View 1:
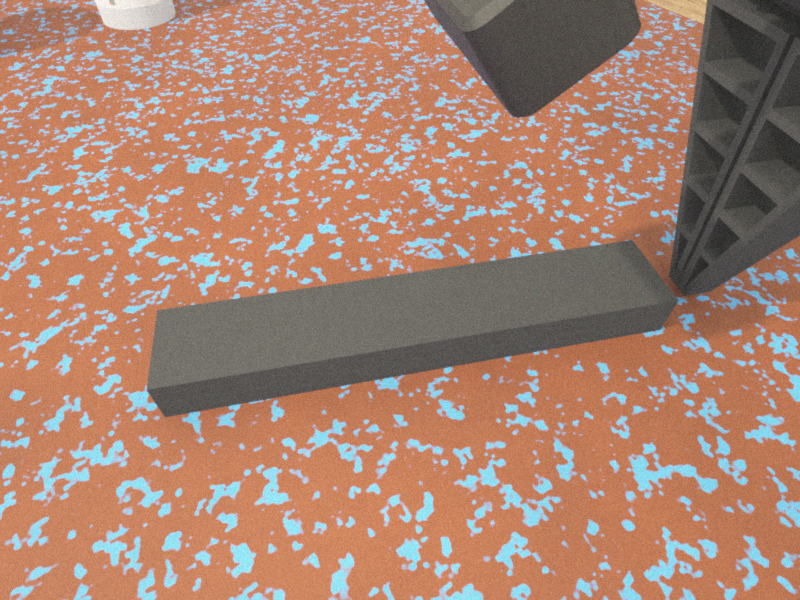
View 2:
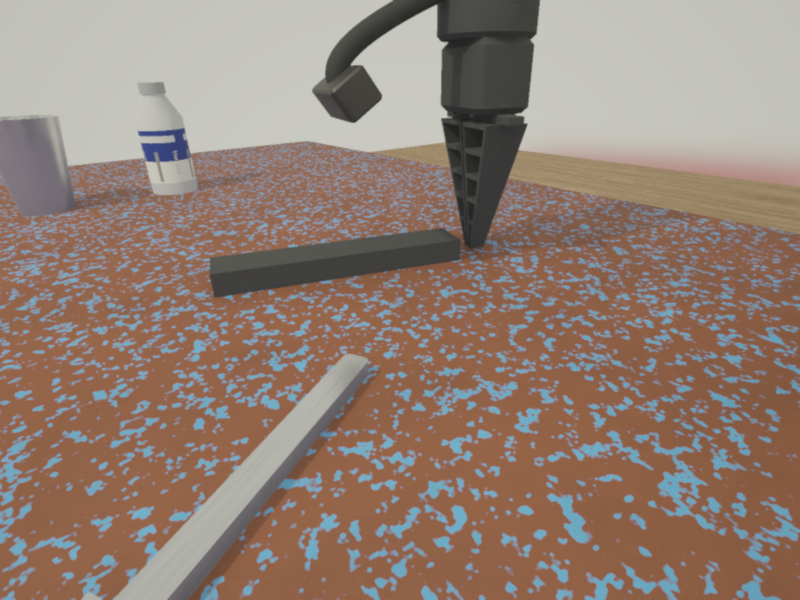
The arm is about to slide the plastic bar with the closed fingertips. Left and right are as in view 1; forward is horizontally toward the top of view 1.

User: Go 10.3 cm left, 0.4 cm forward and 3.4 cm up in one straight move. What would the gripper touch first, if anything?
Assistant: The plastic bar
